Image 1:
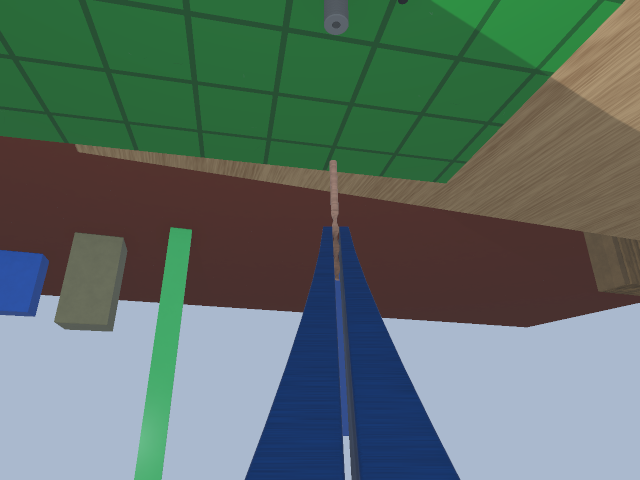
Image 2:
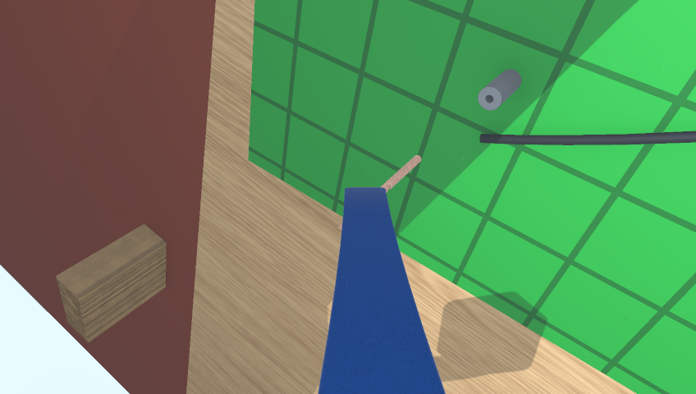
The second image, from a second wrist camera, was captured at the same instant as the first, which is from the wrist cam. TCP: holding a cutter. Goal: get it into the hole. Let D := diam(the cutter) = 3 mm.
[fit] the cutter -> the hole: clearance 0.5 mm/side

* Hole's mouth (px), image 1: (336, 25)
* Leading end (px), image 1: (333, 161)
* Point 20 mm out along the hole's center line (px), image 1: (336, 57)
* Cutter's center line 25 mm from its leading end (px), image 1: (334, 216)
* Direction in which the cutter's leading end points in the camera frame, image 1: [-0.02, -0.93, 0.37]
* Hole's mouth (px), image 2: (489, 99)
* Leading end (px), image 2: (418, 158)
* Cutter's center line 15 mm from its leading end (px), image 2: (398, 175)
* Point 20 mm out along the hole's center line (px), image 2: (473, 113)
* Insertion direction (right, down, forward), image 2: [0.56, -0.47, 0.68]
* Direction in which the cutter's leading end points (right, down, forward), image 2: [0.56, -0.48, 0.67]
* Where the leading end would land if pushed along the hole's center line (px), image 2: (490, 94)
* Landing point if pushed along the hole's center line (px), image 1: (331, 25)
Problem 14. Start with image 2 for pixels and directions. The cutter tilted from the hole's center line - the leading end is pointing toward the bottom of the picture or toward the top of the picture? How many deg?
1 degree up
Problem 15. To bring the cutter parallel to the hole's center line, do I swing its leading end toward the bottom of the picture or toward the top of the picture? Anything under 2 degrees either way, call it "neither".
neither
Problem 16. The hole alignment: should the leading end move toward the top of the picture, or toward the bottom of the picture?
Down
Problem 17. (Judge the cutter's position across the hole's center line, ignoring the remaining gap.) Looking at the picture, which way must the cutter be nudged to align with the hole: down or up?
Down
